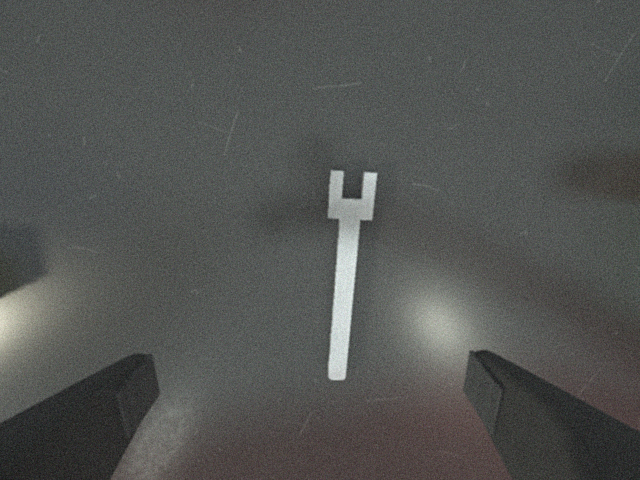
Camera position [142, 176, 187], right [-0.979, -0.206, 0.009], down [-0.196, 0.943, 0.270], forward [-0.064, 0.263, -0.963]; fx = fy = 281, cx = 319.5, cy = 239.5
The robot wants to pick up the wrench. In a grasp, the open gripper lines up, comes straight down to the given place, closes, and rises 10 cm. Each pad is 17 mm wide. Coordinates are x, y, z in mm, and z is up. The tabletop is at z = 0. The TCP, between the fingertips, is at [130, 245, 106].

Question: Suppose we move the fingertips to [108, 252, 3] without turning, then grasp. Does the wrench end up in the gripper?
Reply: Yes

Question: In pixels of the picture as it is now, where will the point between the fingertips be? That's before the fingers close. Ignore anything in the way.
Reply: [343, 280]

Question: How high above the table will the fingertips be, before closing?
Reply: 3 mm

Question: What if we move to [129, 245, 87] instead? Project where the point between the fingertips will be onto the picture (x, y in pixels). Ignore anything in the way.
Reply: [315, 338]

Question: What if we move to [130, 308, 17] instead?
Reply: [296, 354]

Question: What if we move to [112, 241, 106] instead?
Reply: [366, 371]

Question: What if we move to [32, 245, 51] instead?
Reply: [486, 329]
